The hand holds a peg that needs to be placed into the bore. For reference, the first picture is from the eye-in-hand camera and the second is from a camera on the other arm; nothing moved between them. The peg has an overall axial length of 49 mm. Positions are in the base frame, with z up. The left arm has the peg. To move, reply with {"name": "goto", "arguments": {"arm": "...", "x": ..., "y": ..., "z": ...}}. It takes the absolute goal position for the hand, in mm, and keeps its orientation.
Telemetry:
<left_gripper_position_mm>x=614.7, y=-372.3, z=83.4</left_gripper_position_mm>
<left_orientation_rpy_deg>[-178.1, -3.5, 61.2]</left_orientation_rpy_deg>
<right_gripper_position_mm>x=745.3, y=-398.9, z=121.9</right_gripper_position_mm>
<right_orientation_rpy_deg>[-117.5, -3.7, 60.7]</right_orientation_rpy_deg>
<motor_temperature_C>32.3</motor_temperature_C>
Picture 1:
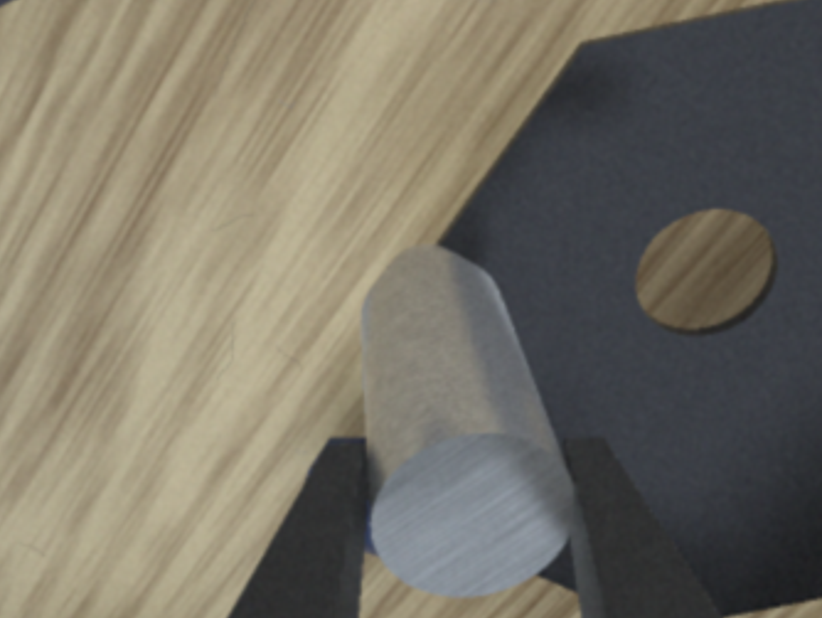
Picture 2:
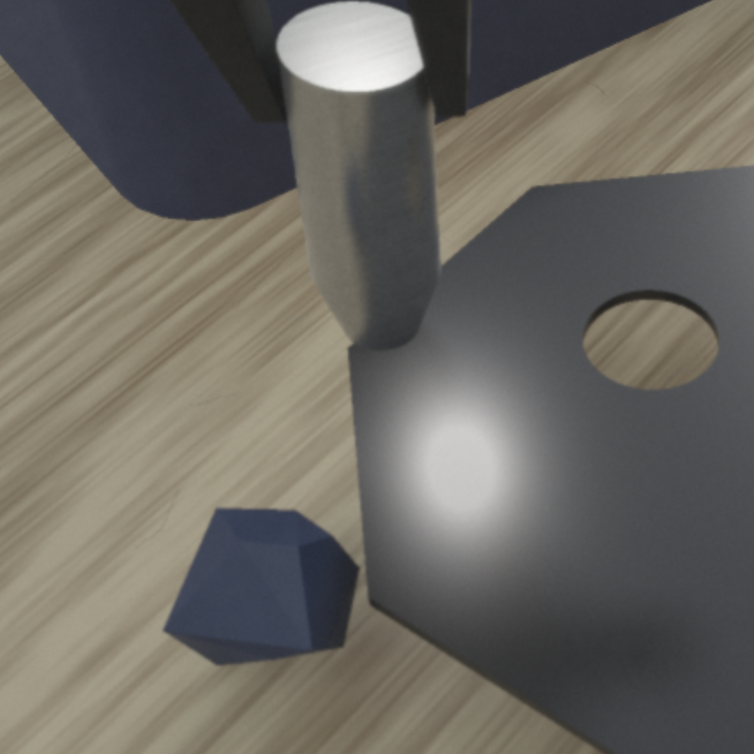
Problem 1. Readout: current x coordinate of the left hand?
614.7

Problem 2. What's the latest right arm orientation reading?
[-117.5, -3.7, 60.7]

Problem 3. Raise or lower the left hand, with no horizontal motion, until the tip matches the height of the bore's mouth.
{"name": "goto", "arguments": {"arm": "left", "x": 614.7, "y": -372.3, "z": 82.8}}
